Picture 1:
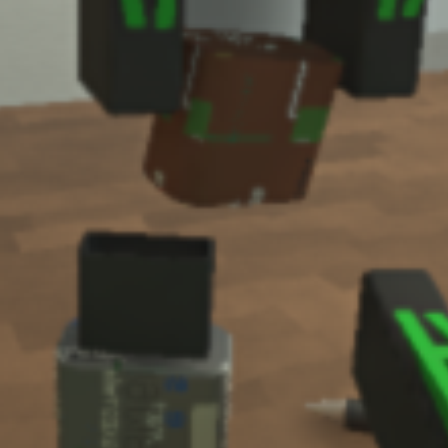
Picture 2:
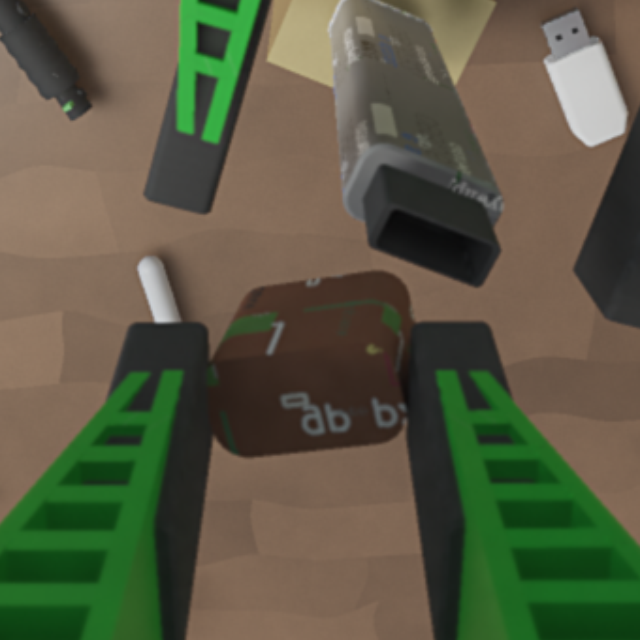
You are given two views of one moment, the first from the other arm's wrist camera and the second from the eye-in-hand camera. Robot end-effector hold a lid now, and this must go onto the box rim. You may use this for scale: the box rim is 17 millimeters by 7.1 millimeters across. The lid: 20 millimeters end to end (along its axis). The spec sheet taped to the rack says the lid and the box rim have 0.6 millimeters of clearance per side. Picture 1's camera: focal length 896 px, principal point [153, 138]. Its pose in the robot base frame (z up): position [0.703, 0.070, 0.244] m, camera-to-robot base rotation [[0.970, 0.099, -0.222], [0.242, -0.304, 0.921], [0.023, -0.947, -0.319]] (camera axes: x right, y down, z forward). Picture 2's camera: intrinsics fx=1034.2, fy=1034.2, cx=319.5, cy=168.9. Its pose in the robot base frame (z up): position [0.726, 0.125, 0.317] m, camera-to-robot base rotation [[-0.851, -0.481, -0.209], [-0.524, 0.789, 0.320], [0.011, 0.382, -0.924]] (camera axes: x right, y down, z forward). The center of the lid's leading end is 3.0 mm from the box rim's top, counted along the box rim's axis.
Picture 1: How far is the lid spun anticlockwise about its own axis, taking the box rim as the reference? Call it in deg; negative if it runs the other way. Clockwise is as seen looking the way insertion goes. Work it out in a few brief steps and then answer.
Across its leading end, its midline runs from [154, 187] to [288, 182]
Matched to the box rim, that would run from [143, 166] to [306, 203]
So it's rolled about 36° anticlockwise
Final answer: 36

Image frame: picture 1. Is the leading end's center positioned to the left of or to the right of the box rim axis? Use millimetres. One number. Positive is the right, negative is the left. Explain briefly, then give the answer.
Leading end at [224, 184], box rim at [147, 245]
Gap along the axis ≈ 3.0 mm
Pushed straight on, it lands at [223, 205]
Its miss has a component of 74.4 px to the right
Scale that way ≈ 7.57 px/mm
Offset = 74.4 / 7.57 = 9.8 mm
Final answer: 9.8

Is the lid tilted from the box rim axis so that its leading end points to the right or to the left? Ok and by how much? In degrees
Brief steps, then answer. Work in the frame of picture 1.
Leading end at [224, 184]
20 mm back along its center line: [259, 46]
If it were straight, that would be at [232, 43]
The difference has a component of 27.3 px to the right
At about 7.65 px/mm, that's 27.3 / 7.65 = 3.6 mm
Its back end leans asin(3.6 / 20) = 10° that way, so its leading end points to the left
Final answer: left, 10°

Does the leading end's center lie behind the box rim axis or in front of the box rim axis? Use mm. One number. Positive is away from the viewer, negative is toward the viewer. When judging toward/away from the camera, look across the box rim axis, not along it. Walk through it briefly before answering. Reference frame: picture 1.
Picture 1: leading end at [224, 184], box rim at [147, 245]
Picture 2: leading end at [327, 322], box rim at [434, 246]
Let g be the gap along the axis, d the offset away from picture 1's camera, and s the offset to the right in picture 1
s ≈ 9.8 mm
In picture 1 it looks 8.5 mm out along the axis: 0.9 g + 0.43 d - 0.02 s = 8.5
In picture 2 it looks -16.1 mm across the axis (right is positive): -0.58 d - 0.81 s = -16.1
Solving: g = 2.9 mm, d = 14.1 mm
Final answer: 14.1

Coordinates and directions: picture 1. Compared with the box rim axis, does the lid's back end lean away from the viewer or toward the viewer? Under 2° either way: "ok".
ok

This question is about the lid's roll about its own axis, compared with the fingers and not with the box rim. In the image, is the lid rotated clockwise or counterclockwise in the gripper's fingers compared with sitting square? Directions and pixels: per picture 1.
counterclockwise

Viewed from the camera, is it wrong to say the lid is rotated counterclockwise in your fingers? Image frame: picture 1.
No

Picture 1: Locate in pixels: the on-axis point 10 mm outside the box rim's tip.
[149, 170]

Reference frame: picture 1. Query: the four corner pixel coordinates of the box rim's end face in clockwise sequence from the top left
[85, 229], [216, 237], [215, 262], [75, 253]

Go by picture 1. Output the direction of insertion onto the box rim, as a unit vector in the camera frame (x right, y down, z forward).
[-0.02, 0.95, 0.32]

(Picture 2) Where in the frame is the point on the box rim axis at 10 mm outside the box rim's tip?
[444, 283]

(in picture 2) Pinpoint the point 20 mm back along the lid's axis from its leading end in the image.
[302, 401]

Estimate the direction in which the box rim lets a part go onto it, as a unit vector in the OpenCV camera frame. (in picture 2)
[-0.01, -0.38, 0.92]

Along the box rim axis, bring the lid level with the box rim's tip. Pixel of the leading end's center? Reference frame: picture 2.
[327, 310]

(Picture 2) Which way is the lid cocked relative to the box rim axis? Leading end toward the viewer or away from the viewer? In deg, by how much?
away, 5°

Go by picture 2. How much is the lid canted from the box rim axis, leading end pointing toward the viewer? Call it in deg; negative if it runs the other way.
-5

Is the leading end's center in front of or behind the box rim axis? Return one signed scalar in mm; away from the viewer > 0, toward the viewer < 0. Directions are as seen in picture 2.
7.5

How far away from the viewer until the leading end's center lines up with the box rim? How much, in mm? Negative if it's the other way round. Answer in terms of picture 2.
-7.5

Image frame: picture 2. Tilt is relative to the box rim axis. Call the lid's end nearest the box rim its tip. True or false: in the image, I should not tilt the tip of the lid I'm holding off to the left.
False

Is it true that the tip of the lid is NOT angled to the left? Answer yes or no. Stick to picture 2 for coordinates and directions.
yes
